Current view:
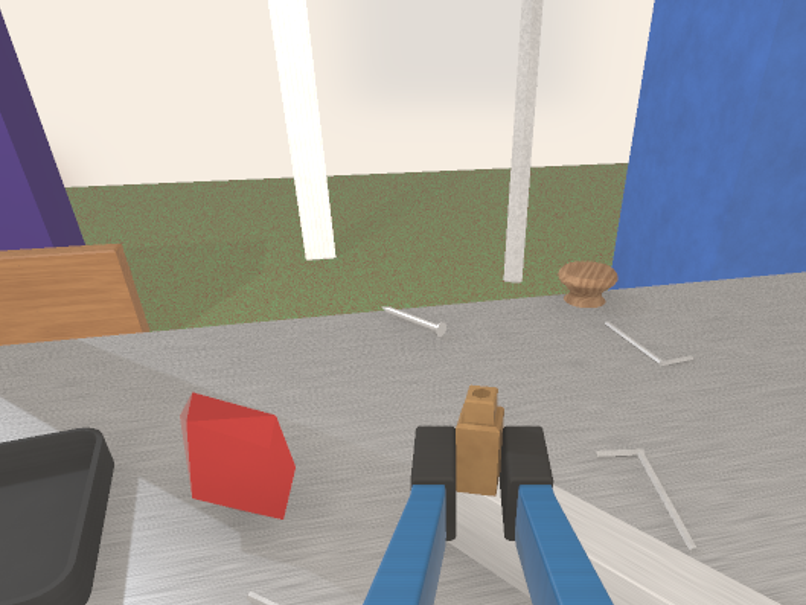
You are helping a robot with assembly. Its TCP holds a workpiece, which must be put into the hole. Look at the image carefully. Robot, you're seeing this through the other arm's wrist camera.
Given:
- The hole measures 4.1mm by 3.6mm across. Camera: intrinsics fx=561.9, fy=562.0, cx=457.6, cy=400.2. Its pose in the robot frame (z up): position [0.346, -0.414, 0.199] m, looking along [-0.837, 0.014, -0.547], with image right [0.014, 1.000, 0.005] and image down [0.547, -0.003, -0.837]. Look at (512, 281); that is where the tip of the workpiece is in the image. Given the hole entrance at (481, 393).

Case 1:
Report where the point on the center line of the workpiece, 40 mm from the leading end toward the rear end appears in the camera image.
(532, 7)

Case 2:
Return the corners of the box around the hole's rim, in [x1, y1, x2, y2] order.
[472, 388, 490, 398]

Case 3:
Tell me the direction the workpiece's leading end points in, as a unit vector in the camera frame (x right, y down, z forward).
[-0.04, 0.95, 0.31]

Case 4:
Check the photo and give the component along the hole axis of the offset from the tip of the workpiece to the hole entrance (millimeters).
27.0 mm

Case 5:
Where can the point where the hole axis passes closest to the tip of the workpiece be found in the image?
(486, 266)

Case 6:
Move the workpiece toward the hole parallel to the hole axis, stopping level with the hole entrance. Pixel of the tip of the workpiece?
(504, 414)

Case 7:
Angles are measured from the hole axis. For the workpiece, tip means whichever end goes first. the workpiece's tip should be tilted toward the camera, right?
no

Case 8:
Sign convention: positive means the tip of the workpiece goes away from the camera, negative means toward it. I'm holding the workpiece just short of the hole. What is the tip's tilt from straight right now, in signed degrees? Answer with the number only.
-14

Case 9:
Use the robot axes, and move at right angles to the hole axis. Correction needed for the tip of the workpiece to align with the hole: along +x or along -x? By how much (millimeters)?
-x, 8.0 mm

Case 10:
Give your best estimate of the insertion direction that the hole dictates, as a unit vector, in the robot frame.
[0.02, 0.00, -1.00]

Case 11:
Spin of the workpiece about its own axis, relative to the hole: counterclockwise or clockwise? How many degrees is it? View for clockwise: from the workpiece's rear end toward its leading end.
Hard to tell from this view: somewhere between 25° clockwise and 9° counterclockwise. I'd look again from closer, or from another side.

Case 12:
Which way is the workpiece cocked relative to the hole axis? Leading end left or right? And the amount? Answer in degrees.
left, 1°

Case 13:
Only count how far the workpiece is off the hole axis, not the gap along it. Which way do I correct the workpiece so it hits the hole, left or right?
left

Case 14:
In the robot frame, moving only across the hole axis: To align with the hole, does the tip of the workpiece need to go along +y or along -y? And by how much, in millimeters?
-y, 4.1 mm

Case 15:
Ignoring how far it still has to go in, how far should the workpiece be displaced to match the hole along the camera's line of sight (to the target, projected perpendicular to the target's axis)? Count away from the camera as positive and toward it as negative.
+7.6 mm

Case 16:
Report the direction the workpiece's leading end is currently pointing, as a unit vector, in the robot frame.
[0.26, -0.04, -0.96]

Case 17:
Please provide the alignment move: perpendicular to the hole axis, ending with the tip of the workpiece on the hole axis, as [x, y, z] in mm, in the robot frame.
[-8.0, -4.1, -0.2]
